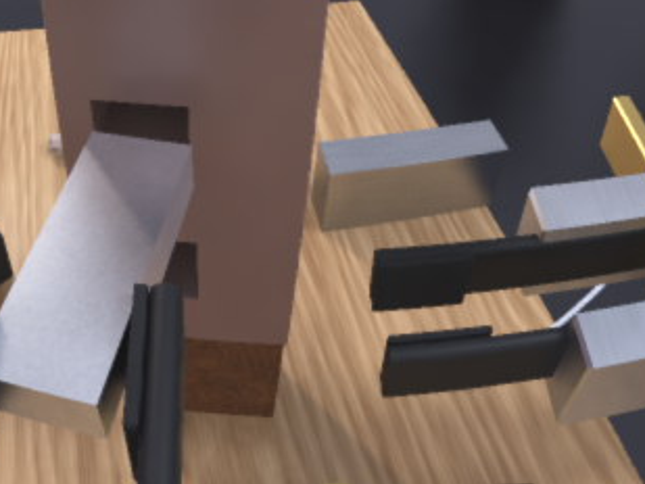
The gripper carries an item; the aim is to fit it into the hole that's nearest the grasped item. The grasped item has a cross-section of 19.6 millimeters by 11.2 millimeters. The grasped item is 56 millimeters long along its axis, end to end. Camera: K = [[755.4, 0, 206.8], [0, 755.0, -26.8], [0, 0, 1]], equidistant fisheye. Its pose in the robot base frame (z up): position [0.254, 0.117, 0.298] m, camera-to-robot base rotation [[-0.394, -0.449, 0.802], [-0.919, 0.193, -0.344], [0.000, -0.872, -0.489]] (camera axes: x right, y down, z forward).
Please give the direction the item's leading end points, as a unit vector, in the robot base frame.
[0.81, -0.58, 0.00]
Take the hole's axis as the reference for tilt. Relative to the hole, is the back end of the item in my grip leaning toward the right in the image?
No
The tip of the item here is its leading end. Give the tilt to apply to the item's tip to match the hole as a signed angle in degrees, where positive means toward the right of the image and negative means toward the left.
-6.4°
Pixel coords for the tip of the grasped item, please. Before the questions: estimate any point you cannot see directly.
(143, 159)
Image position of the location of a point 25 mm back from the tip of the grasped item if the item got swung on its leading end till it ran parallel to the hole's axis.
(119, 258)
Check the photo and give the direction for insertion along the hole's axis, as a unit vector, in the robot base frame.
[0.87, -0.49, 0.00]
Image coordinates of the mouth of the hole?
(140, 125)
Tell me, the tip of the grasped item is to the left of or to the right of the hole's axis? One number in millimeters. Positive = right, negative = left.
+2.3
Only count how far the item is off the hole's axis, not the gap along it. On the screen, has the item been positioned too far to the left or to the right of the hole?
It has been positioned too far to the right.
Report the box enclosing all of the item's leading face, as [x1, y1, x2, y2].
[92, 131, 193, 187]
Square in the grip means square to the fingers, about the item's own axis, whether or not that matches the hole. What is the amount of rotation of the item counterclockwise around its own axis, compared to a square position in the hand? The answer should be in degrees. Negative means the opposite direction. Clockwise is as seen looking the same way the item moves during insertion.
+1.7
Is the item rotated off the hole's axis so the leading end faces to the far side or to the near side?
Near side
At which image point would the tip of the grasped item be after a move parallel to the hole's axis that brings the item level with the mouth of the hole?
(151, 127)
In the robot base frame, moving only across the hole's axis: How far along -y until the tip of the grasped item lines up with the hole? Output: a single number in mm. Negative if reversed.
-2.0
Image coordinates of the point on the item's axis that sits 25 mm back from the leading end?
(102, 256)
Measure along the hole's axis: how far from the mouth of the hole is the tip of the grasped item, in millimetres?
9.7 mm
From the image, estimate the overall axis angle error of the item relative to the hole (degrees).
6.7°
